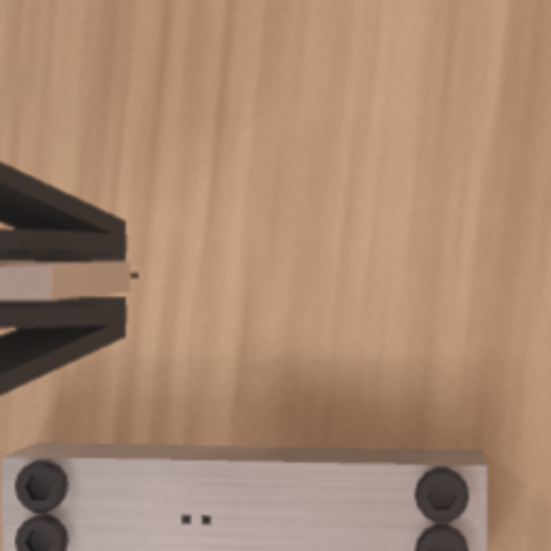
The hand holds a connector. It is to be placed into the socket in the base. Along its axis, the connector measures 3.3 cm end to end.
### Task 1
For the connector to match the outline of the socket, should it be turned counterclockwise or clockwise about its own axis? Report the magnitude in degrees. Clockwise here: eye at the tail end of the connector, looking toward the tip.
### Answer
0°
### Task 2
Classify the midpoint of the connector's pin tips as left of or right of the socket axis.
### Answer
Left
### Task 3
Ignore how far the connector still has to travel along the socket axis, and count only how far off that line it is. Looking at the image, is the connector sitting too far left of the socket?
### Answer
Yes
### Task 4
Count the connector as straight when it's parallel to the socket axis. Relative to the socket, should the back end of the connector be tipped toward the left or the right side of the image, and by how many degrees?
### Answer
Toward the right side, 3 degrees
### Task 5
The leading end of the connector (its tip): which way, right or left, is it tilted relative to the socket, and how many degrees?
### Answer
Right, 3°
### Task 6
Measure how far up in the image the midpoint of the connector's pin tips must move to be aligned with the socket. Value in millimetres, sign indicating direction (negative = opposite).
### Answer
-30.9
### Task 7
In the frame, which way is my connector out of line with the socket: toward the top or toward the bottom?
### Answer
top
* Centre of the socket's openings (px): (195, 519)
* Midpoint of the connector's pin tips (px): (126, 275)
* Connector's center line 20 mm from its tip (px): (68, 278)
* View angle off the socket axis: 16°
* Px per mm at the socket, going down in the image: 7.9
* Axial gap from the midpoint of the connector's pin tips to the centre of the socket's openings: 3.4 mm
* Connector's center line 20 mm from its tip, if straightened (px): (78, 275)
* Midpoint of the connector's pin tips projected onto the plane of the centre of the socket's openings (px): (133, 275)
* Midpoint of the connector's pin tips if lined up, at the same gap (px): (190, 525)
